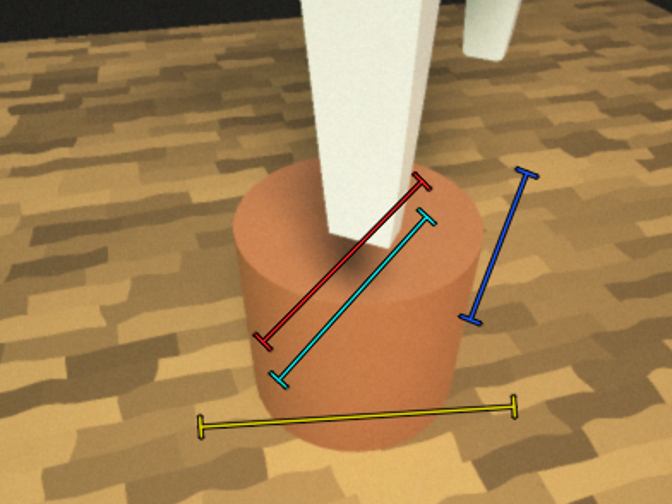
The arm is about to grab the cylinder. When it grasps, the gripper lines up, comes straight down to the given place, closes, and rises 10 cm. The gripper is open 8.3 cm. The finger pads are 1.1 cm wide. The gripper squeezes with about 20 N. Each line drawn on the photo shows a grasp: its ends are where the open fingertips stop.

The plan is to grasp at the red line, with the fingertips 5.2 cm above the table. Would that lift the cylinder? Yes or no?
Yes
